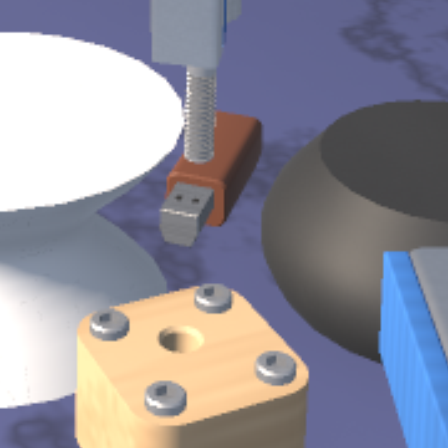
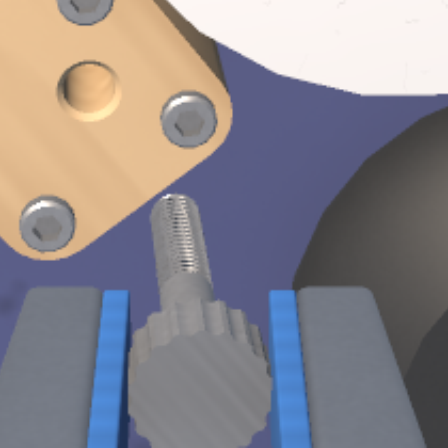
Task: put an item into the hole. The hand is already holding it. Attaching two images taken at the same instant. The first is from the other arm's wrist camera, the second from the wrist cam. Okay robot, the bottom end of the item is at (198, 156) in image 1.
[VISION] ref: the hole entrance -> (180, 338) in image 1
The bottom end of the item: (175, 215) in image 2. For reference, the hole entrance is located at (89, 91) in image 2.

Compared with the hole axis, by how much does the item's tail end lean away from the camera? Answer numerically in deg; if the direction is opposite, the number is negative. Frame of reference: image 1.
0
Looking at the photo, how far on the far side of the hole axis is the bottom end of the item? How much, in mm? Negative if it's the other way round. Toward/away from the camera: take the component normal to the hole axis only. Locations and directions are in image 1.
+7.7
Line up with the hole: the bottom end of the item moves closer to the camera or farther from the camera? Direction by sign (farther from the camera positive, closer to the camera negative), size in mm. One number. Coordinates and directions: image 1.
-7.7
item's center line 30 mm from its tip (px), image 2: (201, 394)
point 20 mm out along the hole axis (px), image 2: (93, 170)
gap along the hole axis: 28.8 mm
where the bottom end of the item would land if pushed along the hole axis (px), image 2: (157, 95)
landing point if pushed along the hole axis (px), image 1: (193, 312)
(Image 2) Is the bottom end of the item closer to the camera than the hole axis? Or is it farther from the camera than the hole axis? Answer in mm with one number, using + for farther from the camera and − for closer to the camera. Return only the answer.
+1.4
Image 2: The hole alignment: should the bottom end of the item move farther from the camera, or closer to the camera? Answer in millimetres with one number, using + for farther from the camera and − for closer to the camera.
-1.4
